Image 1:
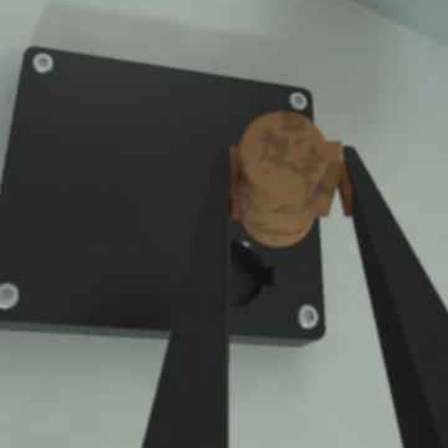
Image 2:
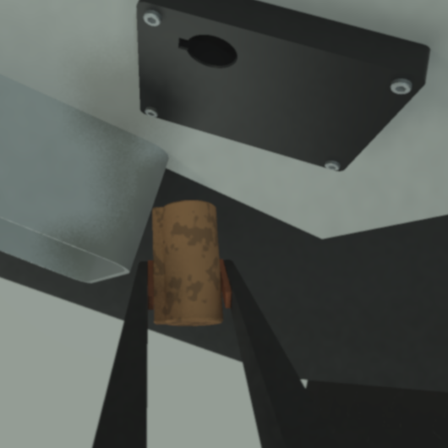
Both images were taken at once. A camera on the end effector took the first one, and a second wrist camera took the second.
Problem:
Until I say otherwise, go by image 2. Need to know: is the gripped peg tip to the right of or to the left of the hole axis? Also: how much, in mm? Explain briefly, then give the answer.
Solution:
Leading end at (188, 208), hole at (211, 52)
Gap along the axis ≈ 52.4 mm
Pushed straight in, it lands at (236, 58)
Its miss has a component of 25.4 px right
Scale that way ≈ 3.14 px/mm
Offset = 25.4 / 3.14 = 8.1 mm
Answer: Right, 8.1 mm

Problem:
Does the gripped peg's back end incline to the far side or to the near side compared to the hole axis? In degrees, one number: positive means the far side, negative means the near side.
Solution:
-2

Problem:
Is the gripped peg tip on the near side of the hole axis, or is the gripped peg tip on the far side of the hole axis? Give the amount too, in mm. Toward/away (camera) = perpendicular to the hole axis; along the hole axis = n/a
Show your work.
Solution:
Image 2: leading end at (188, 208), hole at (211, 52)
Image 1: leading end at (277, 209), hole at (234, 271)
Let g be the gap along the axis, d the offset away from image 2's camera, and s the offset to the right in image 2
s ≈ 8.1 mm
In image 2 it looks 42.6 mm out along the axis: 0.82 g + 0.57 d - 0.02 s = 42.6
In image 1 it looks -4.7 mm across the axis (down is positive): -0.75 d - 0.66 s = -4.7
Solving: g = 52.7 mm, d = -0.9 mm
Answer: Near side, 0.9 mm

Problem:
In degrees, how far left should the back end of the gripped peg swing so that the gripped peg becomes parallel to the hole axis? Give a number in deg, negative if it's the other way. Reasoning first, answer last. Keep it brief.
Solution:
Leading end at (188, 208)
30 mm back along its center line: (193, 318)
If it were straight, that would be at (155, 313)
The difference has a component of 38.0 px right
At about 3.87 px/mm, that's 38.0 / 3.87 = 9.8 mm
Its back end leans asin(9.8 / 30) = 19° that way, so its leading end points left
Answer: 19

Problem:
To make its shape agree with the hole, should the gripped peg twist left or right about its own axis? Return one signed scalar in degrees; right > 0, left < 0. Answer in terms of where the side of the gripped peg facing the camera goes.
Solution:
1
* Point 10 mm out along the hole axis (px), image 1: (247, 262)
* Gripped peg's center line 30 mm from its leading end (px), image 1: (282, 154)
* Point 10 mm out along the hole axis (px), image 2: (202, 77)
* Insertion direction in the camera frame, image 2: [0.31, -0.88, 0.36]
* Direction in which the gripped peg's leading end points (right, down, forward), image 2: [-0.02, -0.92, 0.38]
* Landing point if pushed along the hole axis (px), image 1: (204, 270)
